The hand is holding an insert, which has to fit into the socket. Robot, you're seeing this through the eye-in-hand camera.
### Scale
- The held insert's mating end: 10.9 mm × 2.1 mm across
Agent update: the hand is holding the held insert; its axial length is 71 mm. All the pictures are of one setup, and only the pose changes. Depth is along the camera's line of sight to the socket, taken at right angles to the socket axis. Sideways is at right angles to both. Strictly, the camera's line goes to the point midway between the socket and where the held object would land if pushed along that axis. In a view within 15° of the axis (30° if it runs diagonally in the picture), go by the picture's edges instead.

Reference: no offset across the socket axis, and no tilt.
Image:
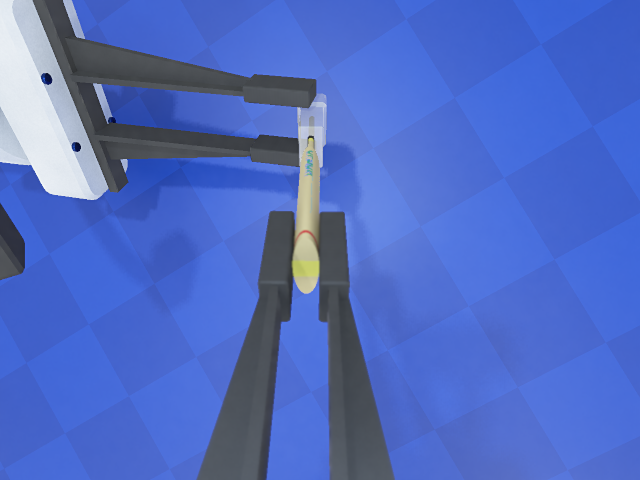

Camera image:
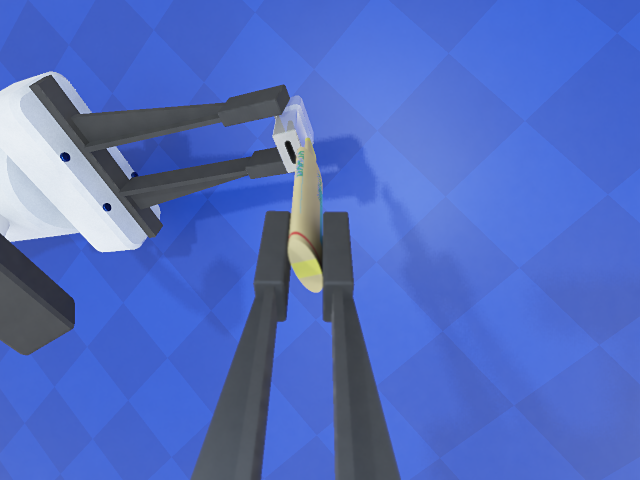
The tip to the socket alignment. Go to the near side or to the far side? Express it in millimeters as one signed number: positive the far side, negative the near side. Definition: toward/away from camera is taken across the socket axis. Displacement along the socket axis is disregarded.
3.3

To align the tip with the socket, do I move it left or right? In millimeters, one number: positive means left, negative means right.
8.1

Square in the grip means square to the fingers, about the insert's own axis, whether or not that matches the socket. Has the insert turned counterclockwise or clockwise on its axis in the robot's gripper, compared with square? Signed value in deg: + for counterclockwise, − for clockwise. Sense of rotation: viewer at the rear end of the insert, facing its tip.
17

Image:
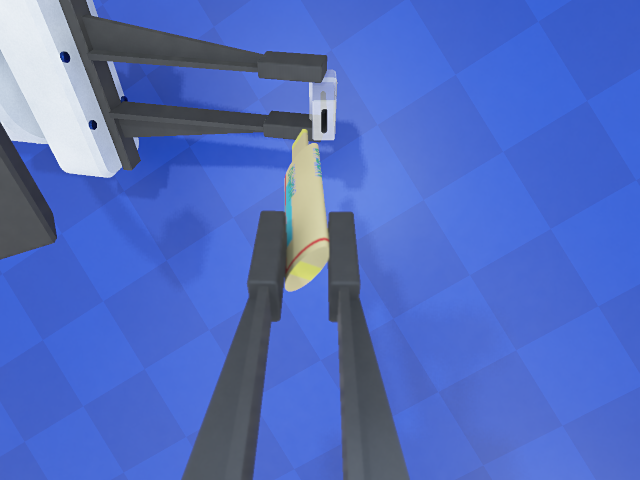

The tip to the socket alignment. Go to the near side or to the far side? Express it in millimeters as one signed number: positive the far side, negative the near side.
0.5

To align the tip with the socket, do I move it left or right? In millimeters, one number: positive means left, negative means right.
-10.8

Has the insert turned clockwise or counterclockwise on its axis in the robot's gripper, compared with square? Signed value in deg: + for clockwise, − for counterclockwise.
31

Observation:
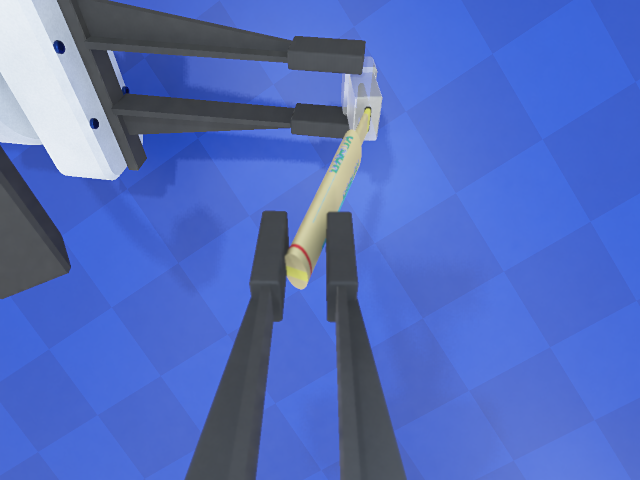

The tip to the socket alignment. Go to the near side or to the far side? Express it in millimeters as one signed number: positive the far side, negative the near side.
1.4

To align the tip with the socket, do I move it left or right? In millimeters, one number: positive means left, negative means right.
0.5

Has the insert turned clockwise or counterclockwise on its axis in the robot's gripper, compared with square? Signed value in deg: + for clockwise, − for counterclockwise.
-2

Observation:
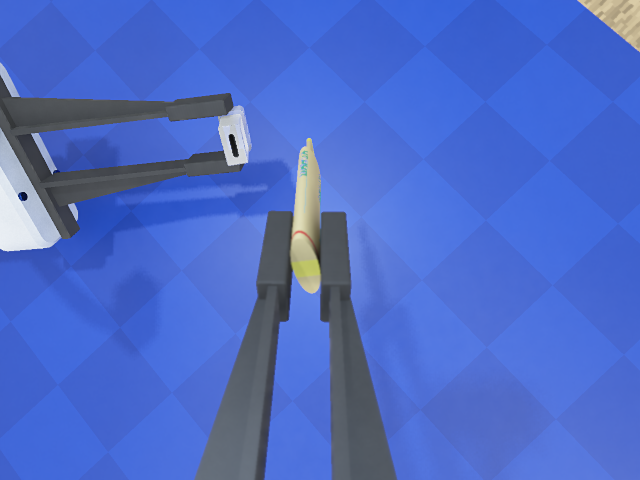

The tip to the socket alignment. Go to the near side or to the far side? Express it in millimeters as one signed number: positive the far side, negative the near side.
2.8

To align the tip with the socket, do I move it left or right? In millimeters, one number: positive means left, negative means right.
34.1

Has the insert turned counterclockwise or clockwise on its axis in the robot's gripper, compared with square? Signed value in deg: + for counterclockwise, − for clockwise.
10

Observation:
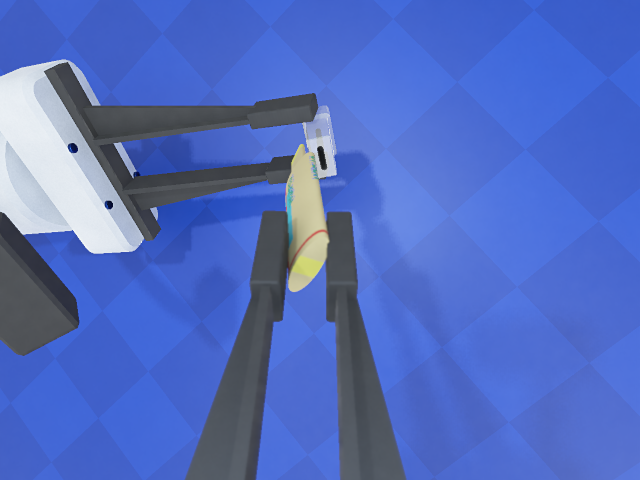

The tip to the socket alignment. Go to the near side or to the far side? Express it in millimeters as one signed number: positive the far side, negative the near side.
2.8

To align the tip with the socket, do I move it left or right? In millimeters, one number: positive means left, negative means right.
-10.4

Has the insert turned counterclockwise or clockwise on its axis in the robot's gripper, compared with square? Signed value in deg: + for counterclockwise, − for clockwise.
-26

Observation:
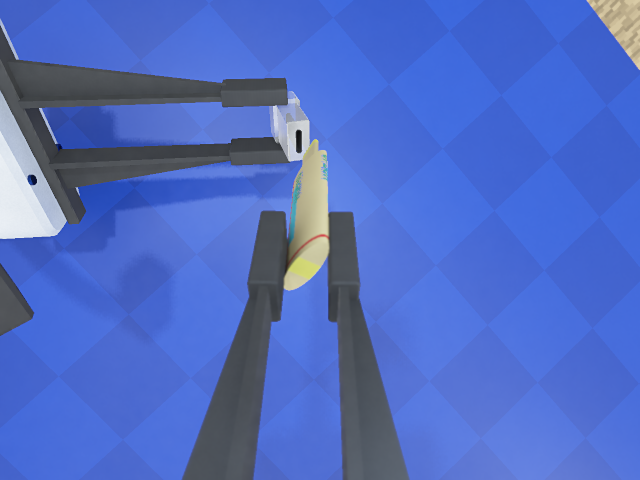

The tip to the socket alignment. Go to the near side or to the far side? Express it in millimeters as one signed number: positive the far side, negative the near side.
1.5

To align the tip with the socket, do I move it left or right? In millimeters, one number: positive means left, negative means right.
2.8

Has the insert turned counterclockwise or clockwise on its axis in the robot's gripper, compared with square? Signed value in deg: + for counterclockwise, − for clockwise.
-31

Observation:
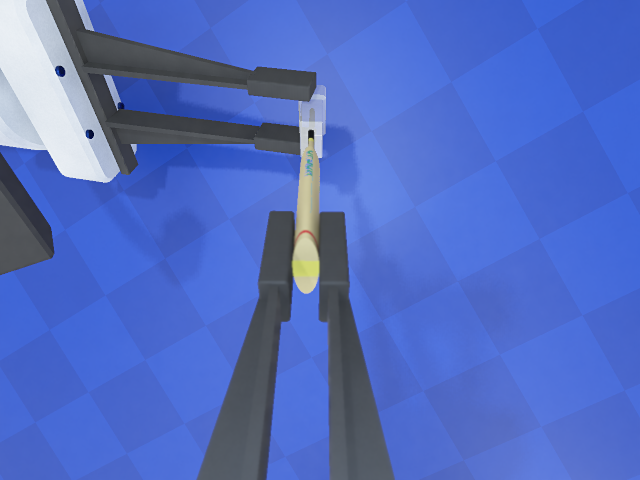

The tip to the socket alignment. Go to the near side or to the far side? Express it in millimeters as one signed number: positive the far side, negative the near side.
4.6

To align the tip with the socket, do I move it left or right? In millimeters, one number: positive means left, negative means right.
0.1

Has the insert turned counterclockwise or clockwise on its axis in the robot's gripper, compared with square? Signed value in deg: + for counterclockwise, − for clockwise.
0
